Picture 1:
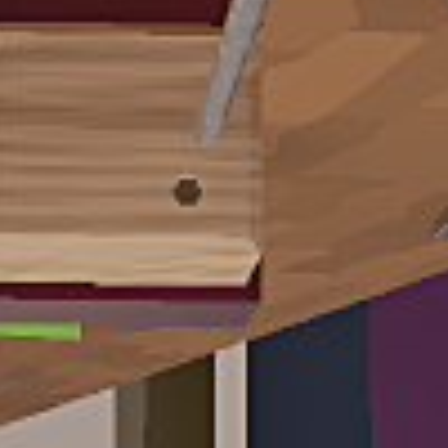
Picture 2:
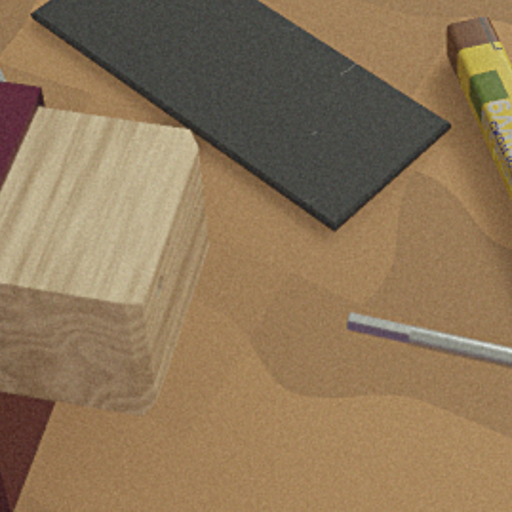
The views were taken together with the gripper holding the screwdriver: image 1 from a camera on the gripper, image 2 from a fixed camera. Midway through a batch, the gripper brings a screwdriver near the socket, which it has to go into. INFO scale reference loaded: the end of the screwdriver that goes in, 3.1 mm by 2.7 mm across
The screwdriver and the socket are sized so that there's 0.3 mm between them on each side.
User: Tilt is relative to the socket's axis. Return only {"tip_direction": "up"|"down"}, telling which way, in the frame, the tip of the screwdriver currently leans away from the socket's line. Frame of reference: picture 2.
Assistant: {"tip_direction": "up"}
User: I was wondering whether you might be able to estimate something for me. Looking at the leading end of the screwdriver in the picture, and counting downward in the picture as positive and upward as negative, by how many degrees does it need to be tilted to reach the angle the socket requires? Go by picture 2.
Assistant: +3°
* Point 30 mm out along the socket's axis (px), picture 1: (202, 139)
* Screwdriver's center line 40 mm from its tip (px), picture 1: (246, 12)
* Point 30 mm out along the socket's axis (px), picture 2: (342, 317)
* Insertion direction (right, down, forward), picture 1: [-0.10, 0.17, 0.98]
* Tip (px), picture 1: (205, 134)
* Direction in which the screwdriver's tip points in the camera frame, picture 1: [-0.13, 0.22, 0.97]
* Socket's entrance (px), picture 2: (159, 286)
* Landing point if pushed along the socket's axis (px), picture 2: (159, 289)
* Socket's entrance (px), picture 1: (187, 191)
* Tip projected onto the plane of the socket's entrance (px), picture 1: (190, 188)
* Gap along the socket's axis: 30.9 mm
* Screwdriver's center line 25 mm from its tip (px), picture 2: (504, 356)
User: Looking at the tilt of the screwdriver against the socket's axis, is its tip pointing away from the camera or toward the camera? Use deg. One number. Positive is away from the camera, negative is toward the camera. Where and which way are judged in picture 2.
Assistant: -2
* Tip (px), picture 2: (348, 321)
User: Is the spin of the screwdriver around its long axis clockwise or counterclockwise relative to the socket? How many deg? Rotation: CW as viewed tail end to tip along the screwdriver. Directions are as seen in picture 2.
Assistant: Hard to tell from this view: somewhere between 34 degrees clockwise and 9 degrees counterclockwise. I'd look again from closer, or from another side.
